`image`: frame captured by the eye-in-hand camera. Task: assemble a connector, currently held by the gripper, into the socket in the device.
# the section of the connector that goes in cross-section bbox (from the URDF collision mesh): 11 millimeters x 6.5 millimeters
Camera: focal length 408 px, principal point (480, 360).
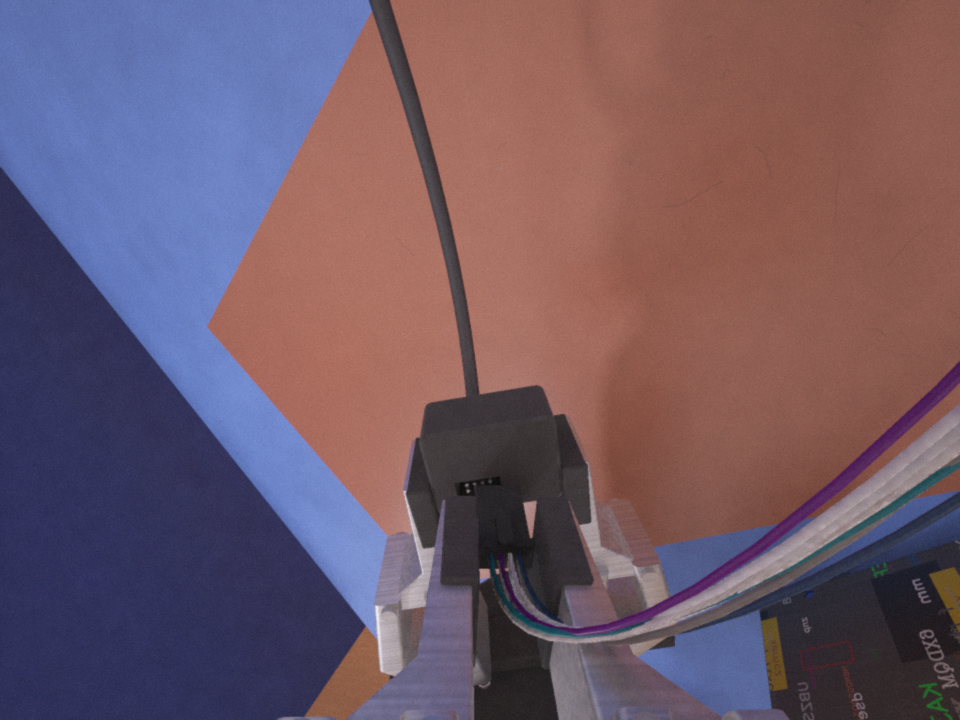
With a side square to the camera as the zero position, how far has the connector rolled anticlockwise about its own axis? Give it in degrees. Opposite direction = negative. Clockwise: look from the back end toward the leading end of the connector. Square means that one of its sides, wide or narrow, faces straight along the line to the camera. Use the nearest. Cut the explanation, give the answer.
-9
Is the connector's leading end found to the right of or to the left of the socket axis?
right
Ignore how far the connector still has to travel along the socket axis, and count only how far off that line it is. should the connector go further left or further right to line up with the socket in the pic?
further left
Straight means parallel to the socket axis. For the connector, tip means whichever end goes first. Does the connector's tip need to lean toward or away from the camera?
It needs to lean away from the camera.
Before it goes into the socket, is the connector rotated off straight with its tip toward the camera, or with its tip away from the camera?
It's rotated with its tip toward the camera.
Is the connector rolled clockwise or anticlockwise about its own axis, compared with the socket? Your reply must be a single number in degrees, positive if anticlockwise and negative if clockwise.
-12
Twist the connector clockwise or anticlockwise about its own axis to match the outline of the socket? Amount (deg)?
anticlockwise, 12°
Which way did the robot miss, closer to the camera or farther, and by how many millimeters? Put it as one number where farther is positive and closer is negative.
+1.3 mm
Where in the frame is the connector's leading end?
(497, 494)
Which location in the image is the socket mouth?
(479, 490)
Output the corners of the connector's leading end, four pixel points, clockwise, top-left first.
(475, 484), (519, 484), (517, 503), (474, 503)
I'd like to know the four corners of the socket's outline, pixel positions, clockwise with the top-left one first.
(454, 483), (499, 476), (503, 497), (459, 504)
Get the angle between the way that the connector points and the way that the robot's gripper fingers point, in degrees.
4°
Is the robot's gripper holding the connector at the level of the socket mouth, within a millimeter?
yes
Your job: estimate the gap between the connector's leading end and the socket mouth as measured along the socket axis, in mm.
0.4 mm
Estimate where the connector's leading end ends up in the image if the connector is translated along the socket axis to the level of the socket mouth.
(496, 493)
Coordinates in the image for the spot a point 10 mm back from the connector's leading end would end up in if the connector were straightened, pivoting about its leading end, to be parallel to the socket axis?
(500, 524)
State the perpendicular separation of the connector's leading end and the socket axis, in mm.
4.6 mm
